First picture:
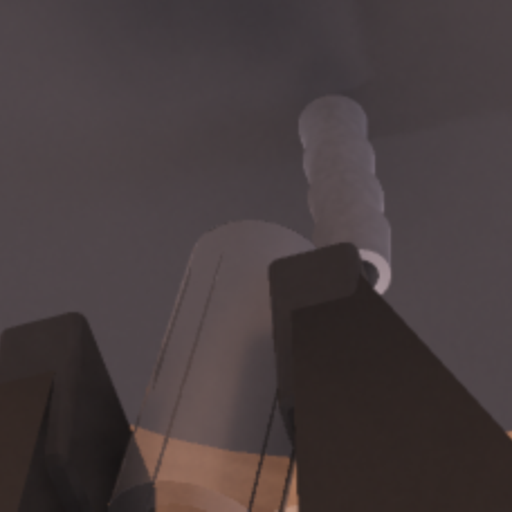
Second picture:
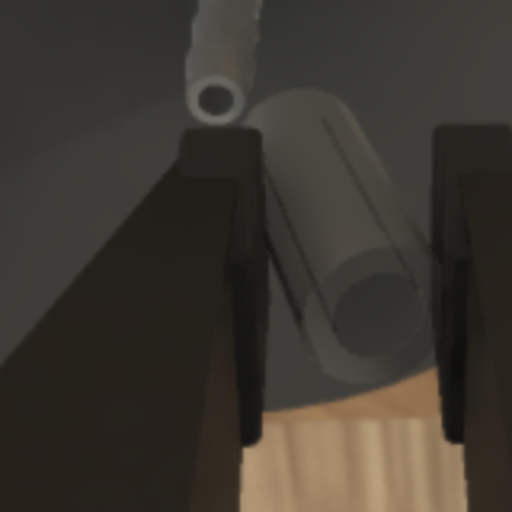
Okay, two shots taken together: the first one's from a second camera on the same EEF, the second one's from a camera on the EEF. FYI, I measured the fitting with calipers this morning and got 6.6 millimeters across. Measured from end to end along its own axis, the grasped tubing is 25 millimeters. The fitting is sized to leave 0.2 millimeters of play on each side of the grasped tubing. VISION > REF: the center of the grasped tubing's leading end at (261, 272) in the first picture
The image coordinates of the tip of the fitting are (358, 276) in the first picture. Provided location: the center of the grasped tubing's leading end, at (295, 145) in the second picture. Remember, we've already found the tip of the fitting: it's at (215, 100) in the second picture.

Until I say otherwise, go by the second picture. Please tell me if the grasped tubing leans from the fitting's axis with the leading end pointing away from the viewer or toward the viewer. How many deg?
Away, 7°
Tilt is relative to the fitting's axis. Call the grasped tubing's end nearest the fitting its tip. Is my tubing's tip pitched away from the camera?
Yes.
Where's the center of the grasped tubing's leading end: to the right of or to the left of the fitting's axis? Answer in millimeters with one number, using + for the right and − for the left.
7.5
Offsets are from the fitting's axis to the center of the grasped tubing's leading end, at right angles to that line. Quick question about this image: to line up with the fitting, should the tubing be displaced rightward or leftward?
It should be displaced leftward.
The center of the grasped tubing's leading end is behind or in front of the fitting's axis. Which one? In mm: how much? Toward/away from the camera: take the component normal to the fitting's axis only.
Behind, 2.9 mm
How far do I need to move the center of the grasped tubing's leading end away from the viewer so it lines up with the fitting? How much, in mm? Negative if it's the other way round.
-2.9
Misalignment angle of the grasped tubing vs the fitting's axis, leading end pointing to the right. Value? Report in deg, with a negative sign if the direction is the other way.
-15
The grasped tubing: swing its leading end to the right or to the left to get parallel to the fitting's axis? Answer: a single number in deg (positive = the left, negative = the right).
-15
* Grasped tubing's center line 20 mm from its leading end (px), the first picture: (206, 475)
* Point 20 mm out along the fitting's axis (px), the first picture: (387, 445)
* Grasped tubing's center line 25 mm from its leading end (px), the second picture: (377, 313)
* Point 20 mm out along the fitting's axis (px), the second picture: (195, 249)
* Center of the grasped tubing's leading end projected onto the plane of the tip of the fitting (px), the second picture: (296, 134)
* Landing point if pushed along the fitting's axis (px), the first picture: (260, 260)
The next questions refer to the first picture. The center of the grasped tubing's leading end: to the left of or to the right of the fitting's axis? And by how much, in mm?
Left, 7.7 mm
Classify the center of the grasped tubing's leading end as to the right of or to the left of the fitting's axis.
Left
